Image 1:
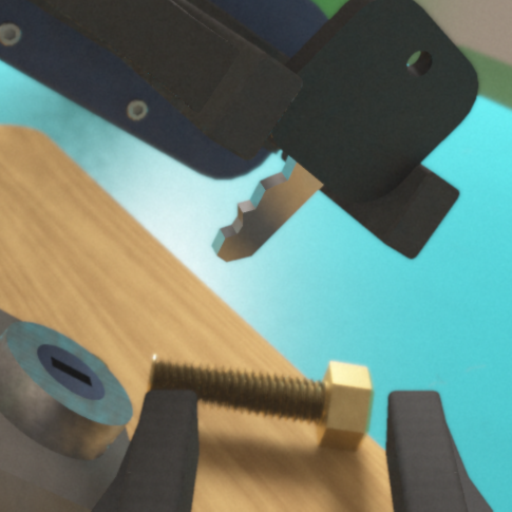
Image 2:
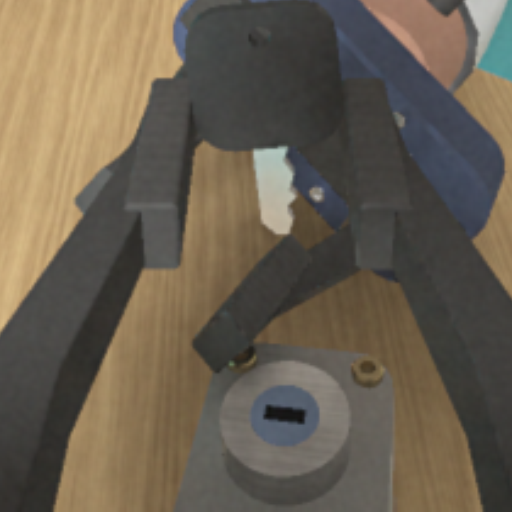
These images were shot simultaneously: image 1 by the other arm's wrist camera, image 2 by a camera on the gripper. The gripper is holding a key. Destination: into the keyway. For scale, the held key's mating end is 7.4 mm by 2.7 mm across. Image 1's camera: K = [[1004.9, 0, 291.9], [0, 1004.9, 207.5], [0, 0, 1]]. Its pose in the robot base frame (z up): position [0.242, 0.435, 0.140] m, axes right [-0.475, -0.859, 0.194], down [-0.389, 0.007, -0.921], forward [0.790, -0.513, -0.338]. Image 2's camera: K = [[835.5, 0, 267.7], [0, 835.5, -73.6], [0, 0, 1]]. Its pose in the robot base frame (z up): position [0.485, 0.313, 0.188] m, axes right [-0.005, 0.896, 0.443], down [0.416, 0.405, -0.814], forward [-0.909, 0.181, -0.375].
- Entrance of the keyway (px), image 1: [71, 371]
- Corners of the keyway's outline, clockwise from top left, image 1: [50, 356], [89, 377], [92, 387], [52, 366]
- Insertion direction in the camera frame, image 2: [0.05, 0.94, 0.33]
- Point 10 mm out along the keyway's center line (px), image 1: [108, 325]
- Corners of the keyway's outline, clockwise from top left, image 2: [266, 404], [306, 409], [304, 424], [263, 419]
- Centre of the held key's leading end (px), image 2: [282, 229]
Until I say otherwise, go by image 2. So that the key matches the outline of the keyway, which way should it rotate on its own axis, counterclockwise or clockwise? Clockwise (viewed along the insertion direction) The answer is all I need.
Clockwise
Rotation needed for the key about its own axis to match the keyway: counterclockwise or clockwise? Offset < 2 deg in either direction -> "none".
Clockwise
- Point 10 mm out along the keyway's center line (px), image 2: [282, 374]
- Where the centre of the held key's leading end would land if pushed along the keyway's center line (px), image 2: [289, 360]
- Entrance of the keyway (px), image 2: [284, 414]
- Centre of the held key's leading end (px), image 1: [218, 254]
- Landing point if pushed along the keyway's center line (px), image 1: [86, 417]
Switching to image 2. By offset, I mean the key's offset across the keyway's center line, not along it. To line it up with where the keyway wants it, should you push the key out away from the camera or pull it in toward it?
Pull in
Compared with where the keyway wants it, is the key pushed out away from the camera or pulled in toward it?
Pushed out
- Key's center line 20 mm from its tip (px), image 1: [312, 159]
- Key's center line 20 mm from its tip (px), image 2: [271, 136]
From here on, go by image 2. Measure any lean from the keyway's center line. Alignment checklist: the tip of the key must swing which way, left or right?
left
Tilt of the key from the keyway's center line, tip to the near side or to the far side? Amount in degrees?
5 deg to the near side
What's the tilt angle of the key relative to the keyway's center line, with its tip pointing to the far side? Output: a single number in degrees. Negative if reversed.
-5
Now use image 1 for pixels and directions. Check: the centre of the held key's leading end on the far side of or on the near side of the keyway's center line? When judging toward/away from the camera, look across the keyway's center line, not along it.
Near side
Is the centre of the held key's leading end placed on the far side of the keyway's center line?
No
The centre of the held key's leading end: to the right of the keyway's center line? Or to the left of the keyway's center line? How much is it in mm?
6.4 mm right
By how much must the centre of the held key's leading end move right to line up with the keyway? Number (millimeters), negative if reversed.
-6.4
